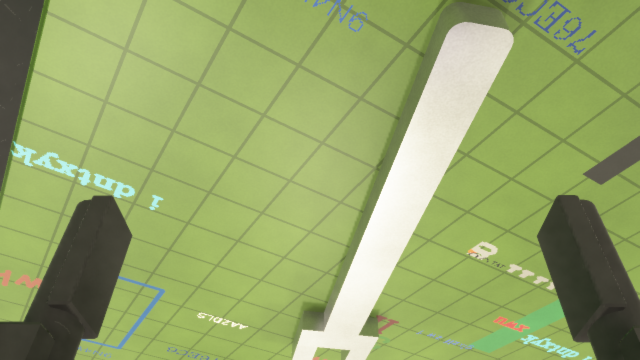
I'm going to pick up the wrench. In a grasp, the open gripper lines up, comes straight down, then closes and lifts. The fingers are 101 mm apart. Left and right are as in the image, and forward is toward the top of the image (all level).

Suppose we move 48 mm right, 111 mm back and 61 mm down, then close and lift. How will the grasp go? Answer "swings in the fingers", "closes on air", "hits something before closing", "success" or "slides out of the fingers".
success

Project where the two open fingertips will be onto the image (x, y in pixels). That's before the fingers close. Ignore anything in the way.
(323, 263) and (532, 264)

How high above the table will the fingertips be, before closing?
6 mm

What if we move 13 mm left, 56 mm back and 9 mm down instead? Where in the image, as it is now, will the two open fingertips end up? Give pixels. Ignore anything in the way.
(140, 300) and (442, 301)

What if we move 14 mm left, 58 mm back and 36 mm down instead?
(158, 237) and (426, 238)

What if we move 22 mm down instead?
(147, 152) and (520, 151)

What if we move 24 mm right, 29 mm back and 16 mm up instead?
(227, 334) and (617, 336)

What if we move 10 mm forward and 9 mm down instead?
(122, 157) and (548, 156)
